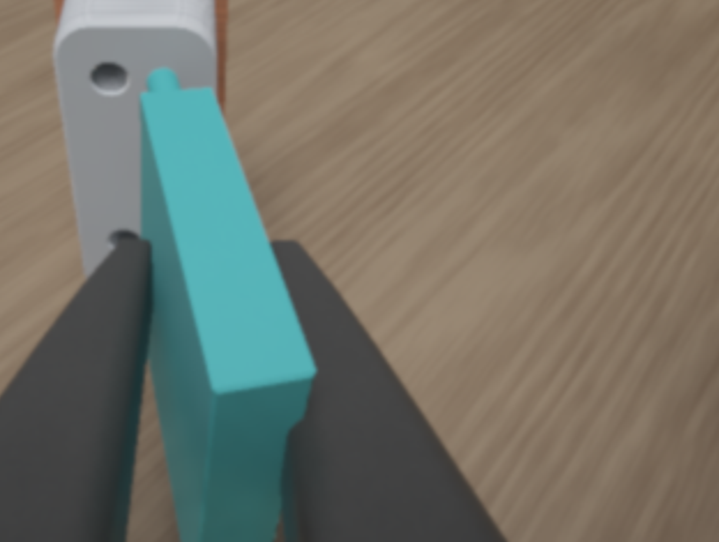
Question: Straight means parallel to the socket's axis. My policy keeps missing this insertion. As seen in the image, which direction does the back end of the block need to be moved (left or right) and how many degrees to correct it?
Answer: Left, 11 degrees
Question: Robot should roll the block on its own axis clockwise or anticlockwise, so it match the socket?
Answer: anticlockwise
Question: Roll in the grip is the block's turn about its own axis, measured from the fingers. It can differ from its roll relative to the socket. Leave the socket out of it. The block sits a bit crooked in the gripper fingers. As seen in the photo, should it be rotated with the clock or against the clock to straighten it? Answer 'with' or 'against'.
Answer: against
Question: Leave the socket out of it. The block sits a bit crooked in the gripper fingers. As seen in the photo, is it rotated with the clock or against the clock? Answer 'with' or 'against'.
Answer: with
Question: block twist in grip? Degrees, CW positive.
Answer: +3°
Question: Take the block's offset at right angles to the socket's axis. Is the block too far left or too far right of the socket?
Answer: right
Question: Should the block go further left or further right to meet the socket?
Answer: left
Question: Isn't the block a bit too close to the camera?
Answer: Yes
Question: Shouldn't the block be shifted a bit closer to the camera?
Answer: No
